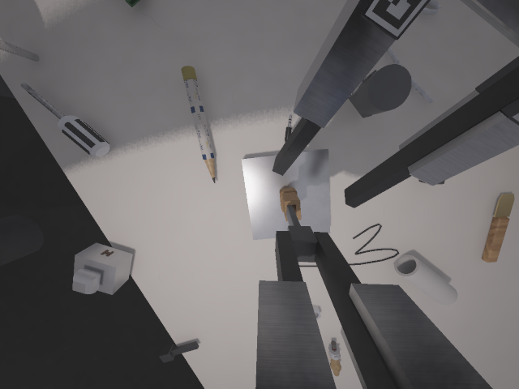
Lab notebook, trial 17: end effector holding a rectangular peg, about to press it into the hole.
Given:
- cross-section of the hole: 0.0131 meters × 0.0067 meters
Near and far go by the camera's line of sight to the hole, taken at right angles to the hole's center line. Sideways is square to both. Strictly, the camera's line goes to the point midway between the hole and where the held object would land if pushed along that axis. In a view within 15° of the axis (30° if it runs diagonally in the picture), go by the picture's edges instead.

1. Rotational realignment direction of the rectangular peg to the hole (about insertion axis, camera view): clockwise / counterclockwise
counterclockwise
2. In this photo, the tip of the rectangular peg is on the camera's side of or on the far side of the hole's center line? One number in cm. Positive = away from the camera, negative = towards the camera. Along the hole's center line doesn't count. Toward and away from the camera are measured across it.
-0.27
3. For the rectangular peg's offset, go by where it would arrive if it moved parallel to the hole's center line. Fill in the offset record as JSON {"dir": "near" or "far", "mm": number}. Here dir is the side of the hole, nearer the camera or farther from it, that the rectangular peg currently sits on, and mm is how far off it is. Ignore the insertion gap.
{"dir": "near", "mm": 2.7}
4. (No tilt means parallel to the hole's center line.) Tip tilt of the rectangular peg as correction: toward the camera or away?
As correction, the tip should be tilted 2° away from the camera.
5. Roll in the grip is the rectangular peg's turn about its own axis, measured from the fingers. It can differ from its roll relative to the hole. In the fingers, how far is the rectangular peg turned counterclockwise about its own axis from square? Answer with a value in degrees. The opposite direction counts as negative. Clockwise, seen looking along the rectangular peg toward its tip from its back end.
0
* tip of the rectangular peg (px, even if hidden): [289, 210]
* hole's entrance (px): [292, 210]
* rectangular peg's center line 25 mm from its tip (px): [292, 221]
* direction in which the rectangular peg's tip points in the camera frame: [0.02, -0.31, 0.95]
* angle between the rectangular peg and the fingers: 0°
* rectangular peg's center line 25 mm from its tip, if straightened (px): [292, 220]
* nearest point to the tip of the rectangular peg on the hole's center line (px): [293, 211]
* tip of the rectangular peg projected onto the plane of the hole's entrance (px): [289, 209]
